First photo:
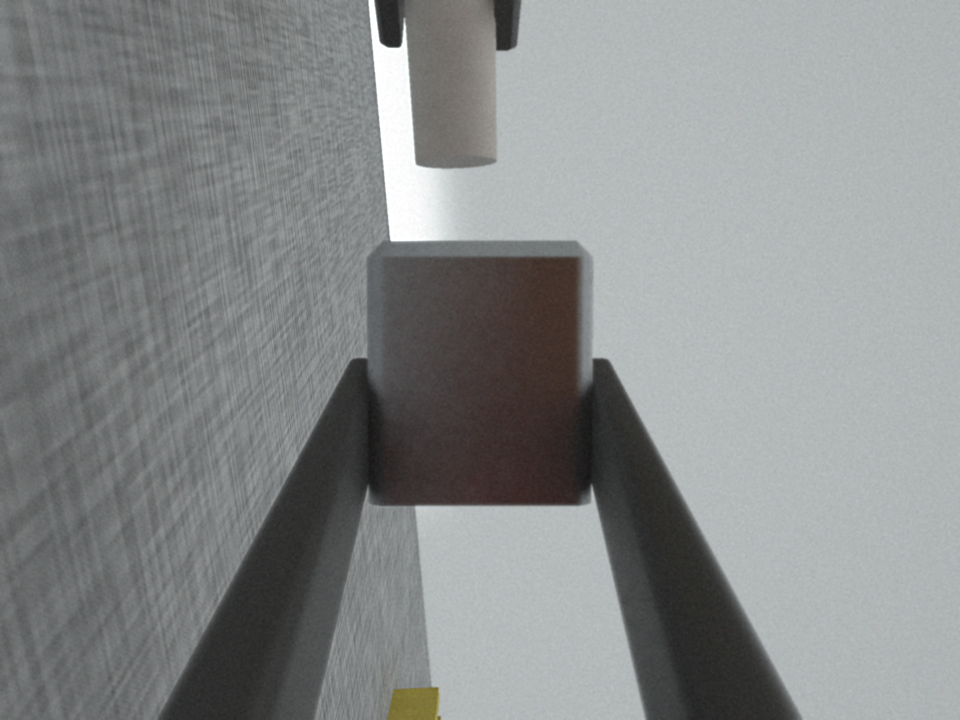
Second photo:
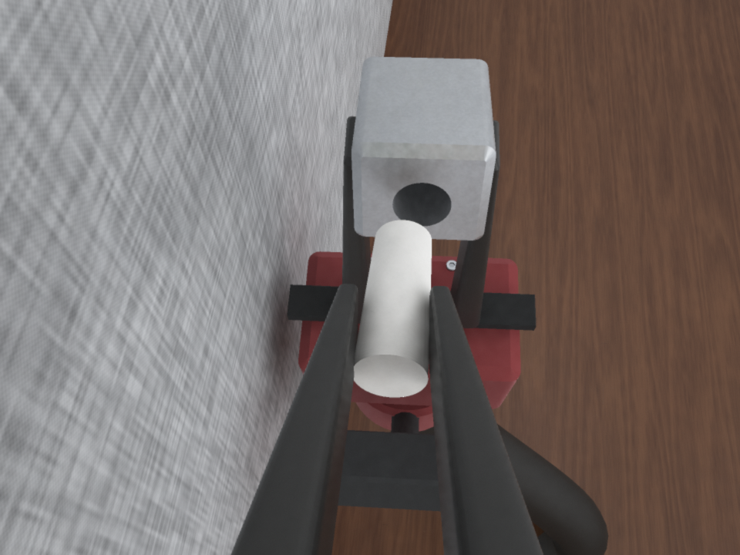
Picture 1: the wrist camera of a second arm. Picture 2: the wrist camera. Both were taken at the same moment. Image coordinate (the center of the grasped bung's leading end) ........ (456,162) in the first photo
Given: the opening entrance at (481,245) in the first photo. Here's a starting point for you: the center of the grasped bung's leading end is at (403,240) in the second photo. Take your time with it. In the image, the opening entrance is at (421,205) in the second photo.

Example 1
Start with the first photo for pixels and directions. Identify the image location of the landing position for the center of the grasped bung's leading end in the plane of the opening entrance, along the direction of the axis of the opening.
(456,245)
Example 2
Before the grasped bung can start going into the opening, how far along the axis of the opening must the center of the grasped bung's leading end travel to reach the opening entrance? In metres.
0.0126 m
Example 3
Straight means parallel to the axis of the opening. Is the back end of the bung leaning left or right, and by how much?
Left, 2.3°
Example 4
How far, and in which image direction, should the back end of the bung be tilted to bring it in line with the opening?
2.3° to the right
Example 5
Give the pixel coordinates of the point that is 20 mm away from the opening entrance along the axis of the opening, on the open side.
(481,112)
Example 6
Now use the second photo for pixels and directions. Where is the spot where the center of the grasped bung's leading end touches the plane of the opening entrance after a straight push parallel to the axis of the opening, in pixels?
(405,202)
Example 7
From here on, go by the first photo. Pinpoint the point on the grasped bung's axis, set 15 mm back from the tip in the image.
(451,62)
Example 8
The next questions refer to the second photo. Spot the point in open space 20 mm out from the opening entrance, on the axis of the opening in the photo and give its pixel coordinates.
(420,268)
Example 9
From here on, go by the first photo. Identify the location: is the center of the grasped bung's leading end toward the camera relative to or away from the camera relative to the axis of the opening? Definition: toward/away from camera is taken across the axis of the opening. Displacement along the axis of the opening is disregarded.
Away
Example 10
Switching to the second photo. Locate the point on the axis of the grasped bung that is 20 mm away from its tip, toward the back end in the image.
(396,311)
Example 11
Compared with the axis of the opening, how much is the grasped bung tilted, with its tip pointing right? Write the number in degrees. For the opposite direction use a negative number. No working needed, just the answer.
2.3
